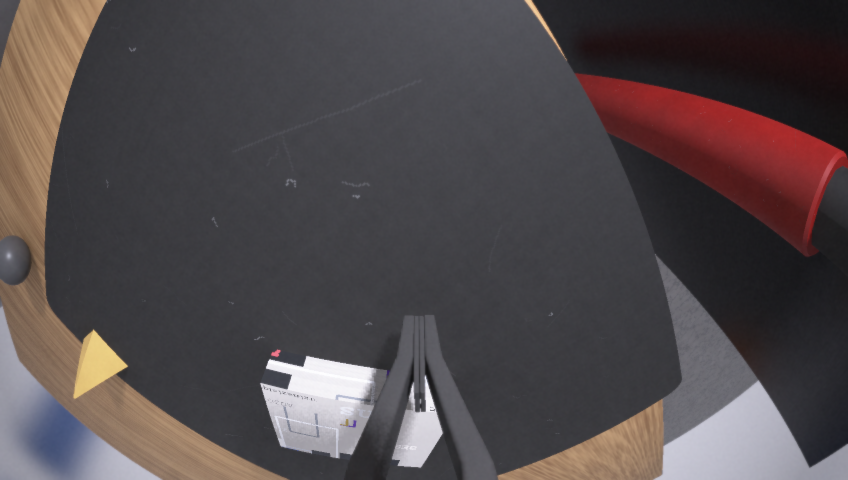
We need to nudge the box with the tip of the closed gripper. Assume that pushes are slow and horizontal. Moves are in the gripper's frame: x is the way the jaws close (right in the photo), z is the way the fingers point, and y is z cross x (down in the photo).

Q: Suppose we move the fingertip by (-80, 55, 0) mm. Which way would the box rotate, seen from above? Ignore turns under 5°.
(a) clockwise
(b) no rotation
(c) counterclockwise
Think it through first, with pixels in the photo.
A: The push goes from (419, 327) to (284, 389).
In the photo, it goes mostly left.
The center of mass is at (354, 420).
The push's line passes above the center of mass.
Pushing left, above the center of mass, turns it counterclockwise.
Answer: c

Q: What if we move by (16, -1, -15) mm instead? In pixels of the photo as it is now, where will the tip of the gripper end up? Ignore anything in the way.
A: (459, 351)
